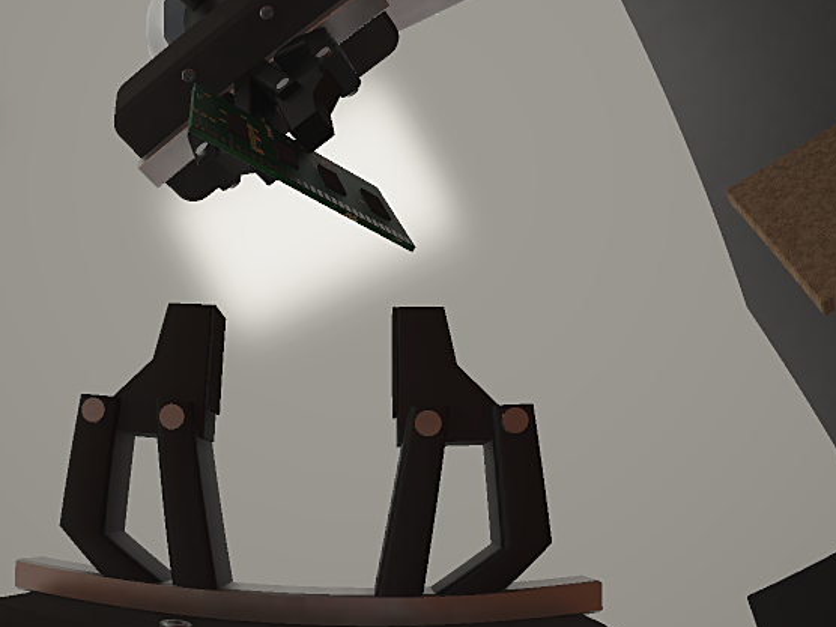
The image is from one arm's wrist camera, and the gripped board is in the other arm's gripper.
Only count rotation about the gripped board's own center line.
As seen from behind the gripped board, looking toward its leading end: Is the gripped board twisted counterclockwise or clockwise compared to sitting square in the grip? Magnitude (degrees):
Clockwise, 20 degrees
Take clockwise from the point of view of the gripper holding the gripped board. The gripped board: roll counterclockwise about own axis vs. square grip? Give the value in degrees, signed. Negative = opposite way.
-20
